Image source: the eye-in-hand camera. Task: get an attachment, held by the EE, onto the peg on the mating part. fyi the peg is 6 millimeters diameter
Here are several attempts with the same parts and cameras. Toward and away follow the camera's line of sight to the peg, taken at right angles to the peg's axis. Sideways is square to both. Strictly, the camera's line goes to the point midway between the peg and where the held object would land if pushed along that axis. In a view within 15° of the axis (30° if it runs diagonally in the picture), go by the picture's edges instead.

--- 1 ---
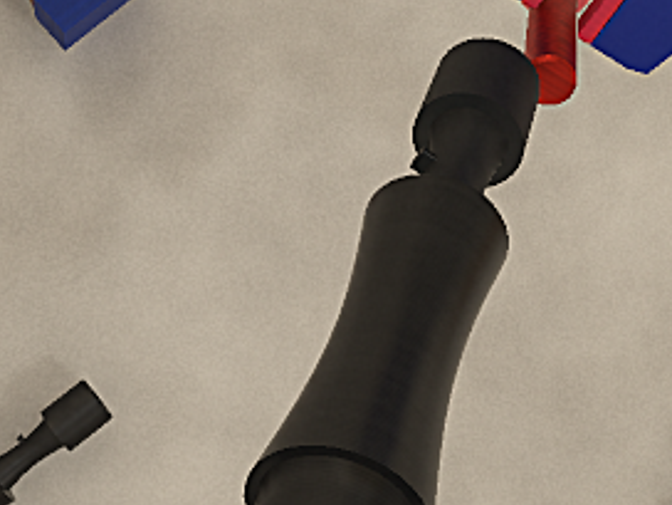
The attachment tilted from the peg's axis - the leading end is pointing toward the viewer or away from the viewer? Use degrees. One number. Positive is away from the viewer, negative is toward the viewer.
-7

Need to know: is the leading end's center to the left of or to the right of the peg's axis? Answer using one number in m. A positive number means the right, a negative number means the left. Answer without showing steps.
-0.0064

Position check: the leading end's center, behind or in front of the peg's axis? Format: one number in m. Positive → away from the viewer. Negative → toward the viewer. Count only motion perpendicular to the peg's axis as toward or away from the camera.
-0.0001
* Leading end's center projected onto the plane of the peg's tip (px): [489, 74]

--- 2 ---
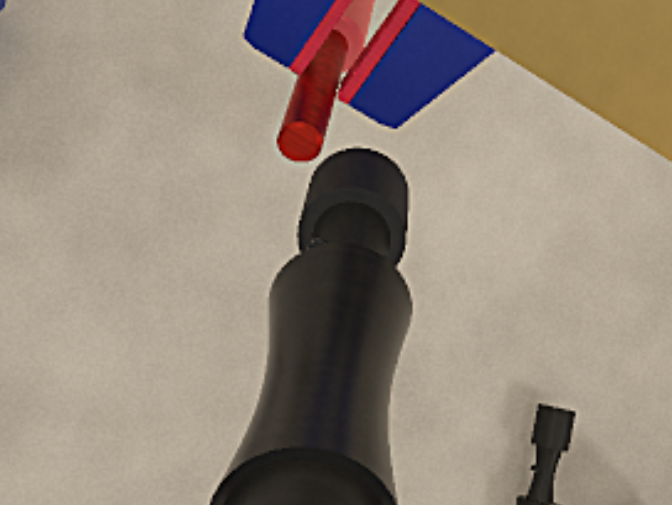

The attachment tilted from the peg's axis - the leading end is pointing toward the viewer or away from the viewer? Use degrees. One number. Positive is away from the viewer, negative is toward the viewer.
8

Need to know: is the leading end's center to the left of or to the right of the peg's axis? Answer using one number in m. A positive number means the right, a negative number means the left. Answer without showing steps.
0.0084

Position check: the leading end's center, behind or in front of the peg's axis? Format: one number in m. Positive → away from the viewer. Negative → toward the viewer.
-0.0081
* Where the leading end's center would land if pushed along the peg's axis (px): [375, 106]

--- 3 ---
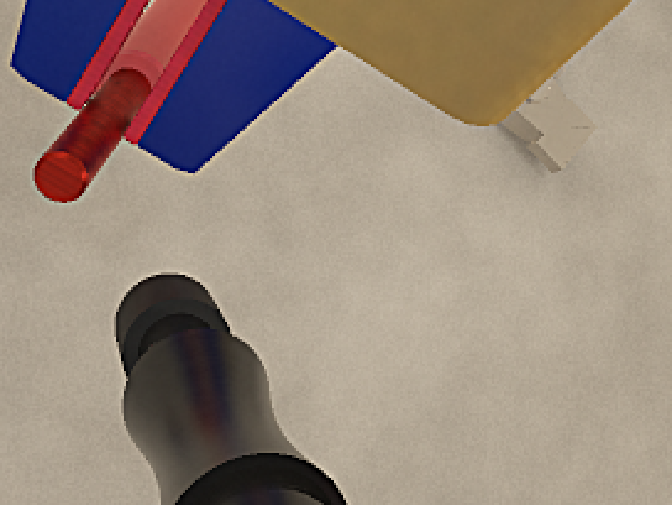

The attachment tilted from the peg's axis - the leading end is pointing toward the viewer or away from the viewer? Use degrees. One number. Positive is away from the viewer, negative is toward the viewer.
21

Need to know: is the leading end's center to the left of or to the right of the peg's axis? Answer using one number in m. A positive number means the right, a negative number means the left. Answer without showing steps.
0.0179

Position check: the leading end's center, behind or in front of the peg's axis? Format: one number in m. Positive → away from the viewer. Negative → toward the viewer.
0.0073
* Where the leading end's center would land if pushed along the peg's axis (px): [173, 306]

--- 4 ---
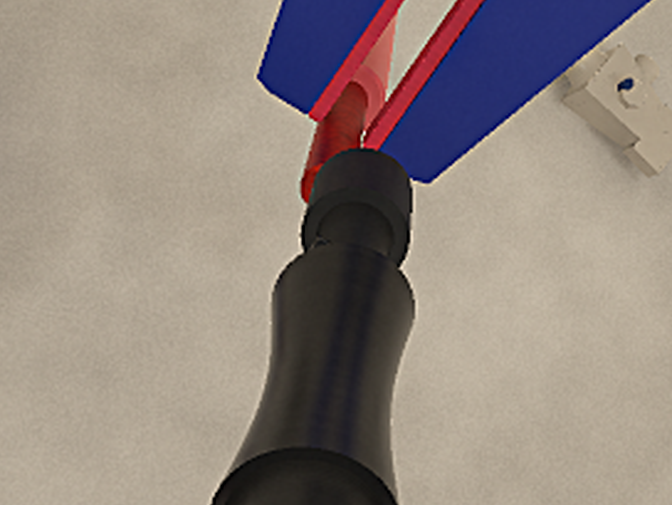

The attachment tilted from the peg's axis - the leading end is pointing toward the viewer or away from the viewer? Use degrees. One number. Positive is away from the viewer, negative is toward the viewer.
0

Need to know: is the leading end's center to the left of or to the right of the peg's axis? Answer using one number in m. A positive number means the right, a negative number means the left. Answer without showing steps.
0.0041

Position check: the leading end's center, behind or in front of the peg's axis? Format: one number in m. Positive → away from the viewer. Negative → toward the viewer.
-0.0010
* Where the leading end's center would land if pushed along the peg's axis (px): [363, 189]

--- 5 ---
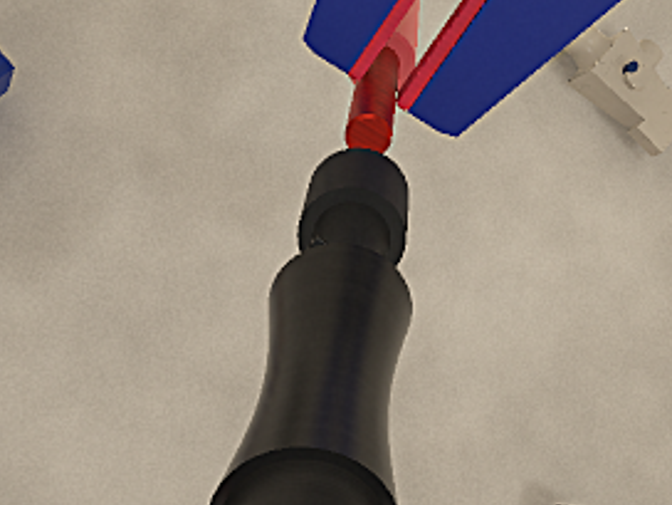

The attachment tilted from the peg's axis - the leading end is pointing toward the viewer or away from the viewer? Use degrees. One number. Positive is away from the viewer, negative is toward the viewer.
0

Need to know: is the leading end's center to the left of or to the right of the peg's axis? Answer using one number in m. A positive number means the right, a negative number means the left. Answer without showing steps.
0.0000

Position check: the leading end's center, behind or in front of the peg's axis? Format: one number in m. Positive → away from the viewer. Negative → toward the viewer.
0.0000
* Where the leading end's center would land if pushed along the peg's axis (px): [368, 137]

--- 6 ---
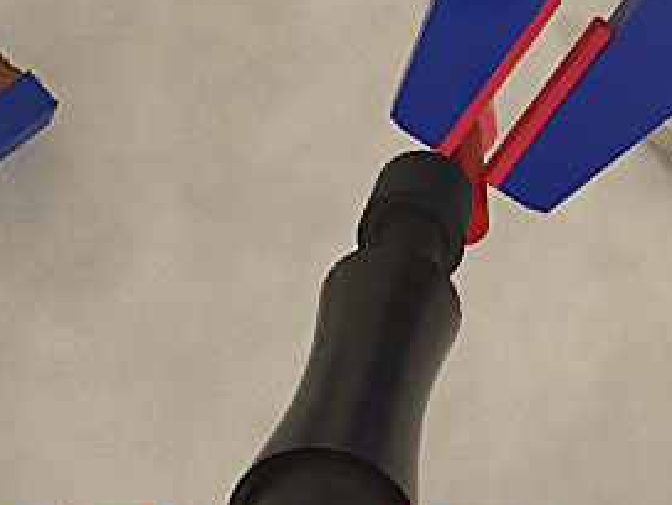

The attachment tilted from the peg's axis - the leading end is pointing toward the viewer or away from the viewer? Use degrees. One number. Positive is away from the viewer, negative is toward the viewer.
1

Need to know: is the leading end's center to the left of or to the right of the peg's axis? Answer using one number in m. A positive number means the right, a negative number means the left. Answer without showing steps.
-0.0047

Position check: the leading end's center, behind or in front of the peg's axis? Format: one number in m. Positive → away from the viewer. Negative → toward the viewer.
-0.0085
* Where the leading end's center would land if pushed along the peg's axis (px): [425, 160]

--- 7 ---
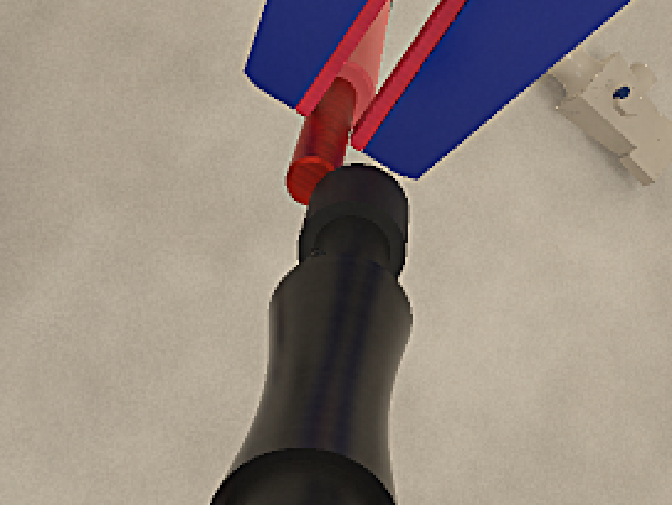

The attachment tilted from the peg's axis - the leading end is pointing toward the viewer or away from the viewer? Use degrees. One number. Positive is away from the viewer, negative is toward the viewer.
1

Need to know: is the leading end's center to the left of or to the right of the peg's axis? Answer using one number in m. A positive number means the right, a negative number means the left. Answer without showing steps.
0.0058

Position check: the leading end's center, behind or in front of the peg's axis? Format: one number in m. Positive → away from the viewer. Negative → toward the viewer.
0.0018
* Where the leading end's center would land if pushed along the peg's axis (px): [359, 209]

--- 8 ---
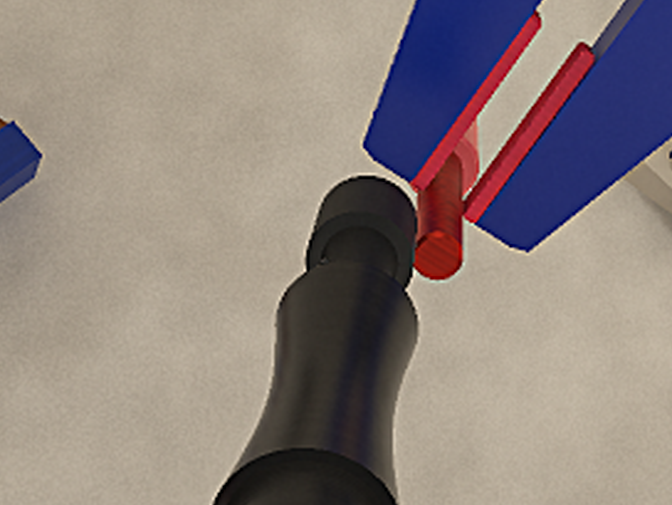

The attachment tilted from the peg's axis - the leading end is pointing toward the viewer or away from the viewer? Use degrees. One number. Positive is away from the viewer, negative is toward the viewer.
0

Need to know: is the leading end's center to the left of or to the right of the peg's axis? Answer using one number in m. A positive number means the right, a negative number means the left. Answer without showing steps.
-0.0083

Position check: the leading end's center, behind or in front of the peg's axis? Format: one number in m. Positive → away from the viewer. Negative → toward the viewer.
-0.0039
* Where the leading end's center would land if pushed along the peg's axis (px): [368, 218]
